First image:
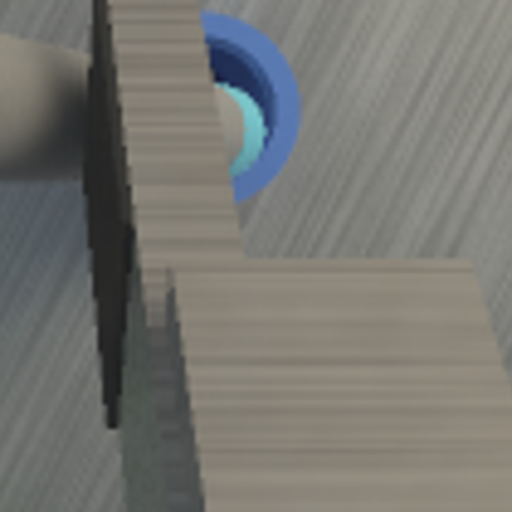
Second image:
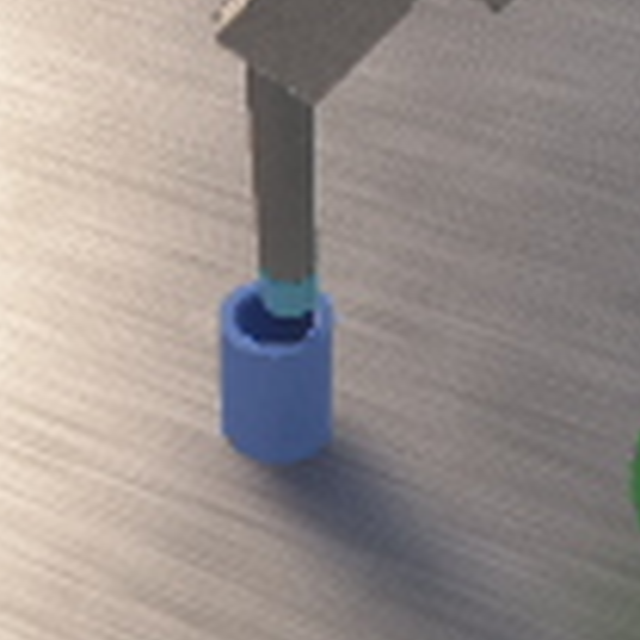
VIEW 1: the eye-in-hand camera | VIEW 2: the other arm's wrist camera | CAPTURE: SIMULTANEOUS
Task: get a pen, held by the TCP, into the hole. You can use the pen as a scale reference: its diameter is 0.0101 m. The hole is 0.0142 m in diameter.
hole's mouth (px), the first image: (202, 110)
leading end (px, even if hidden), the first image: (218, 132)
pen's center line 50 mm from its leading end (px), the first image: (110, 120)
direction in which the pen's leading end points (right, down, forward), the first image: [0.32, 0.06, 0.95]
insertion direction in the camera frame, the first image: [0.00, 0.03, 1.00]
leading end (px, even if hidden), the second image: (288, 296)
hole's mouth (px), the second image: (275, 315)
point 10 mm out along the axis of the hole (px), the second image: (275, 273)
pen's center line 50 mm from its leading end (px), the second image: (281, 133)
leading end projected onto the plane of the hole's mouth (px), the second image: (288, 311)
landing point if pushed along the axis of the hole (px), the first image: (214, 132)
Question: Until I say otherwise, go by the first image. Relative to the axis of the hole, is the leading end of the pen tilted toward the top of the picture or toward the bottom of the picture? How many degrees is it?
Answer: down, 1°
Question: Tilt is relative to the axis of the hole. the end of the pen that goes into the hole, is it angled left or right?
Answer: right
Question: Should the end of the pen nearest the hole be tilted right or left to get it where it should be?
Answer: left
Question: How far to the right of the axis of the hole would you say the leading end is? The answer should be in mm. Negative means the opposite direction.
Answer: 1.3
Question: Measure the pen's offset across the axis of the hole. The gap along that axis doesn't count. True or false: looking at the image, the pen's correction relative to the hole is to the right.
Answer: False
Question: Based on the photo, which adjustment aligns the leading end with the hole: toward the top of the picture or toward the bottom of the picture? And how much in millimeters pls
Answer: up, 2.4 mm
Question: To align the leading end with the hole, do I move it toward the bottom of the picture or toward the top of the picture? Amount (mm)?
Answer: up, 2.4 mm
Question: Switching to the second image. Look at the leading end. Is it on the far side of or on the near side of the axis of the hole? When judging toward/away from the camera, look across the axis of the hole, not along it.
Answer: far side
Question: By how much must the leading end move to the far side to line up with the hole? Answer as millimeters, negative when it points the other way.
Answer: -1.3
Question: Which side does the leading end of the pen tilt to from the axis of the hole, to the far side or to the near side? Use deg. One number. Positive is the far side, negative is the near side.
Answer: 18
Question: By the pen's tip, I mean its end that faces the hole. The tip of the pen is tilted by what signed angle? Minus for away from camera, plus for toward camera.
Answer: -18°
